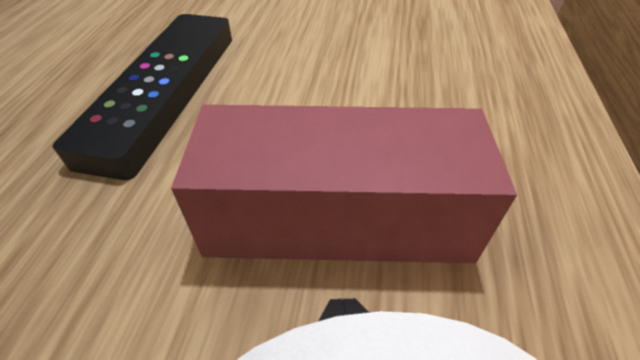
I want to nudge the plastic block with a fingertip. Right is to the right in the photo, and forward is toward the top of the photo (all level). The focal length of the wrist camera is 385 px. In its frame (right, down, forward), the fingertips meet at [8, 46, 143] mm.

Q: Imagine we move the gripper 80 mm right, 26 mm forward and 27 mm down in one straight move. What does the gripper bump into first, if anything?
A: Nothing

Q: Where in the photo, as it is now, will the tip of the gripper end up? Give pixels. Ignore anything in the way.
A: [507, 275]
